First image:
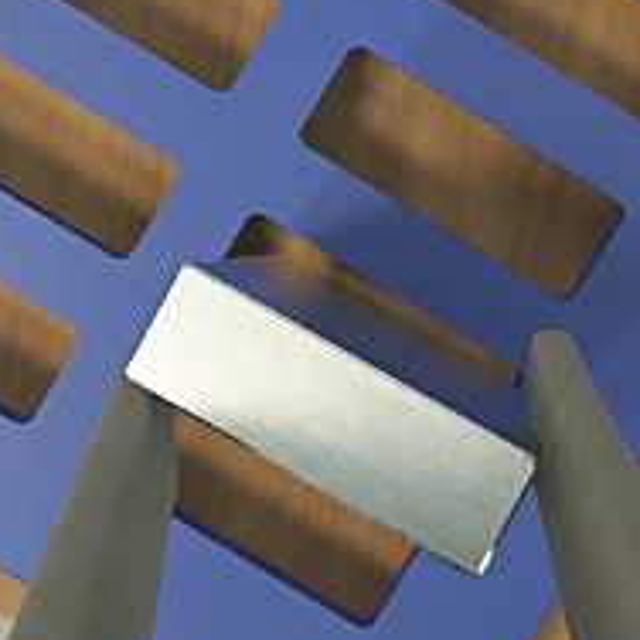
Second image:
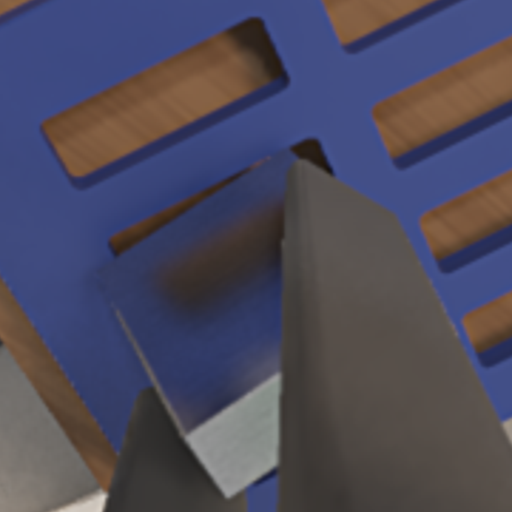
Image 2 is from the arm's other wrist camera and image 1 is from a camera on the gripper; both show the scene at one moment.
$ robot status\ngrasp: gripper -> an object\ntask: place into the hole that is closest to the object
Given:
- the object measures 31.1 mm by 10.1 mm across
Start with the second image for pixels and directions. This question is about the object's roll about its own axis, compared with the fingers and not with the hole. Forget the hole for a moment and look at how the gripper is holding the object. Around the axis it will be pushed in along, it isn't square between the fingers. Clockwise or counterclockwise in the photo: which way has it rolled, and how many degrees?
clockwise, 30.6 degrees
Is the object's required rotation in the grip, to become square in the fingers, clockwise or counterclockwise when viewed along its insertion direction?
Counterclockwise
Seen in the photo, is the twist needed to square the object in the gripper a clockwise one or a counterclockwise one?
It's a counterclockwise twist.
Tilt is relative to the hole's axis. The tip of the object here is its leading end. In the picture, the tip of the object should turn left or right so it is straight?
right
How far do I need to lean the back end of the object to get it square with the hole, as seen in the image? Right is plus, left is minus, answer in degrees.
-8.6°
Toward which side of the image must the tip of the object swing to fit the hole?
Right
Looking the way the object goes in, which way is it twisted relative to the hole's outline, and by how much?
Counterclockwise, 2.8°
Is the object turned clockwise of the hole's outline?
No.
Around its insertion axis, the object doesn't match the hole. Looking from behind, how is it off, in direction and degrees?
Counter-clockwise by 2.8°
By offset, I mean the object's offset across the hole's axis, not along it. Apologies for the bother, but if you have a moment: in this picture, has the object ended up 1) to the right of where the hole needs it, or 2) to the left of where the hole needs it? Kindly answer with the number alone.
2
